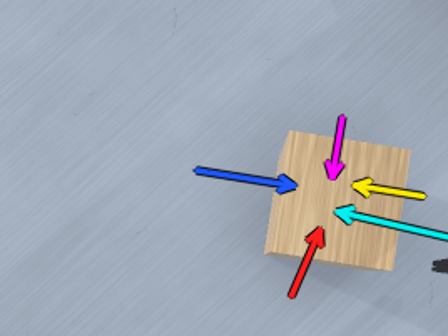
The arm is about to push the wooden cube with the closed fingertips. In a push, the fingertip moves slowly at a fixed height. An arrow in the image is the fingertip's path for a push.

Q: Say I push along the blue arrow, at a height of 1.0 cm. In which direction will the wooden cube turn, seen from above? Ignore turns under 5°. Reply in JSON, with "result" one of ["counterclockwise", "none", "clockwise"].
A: {"result": "clockwise"}
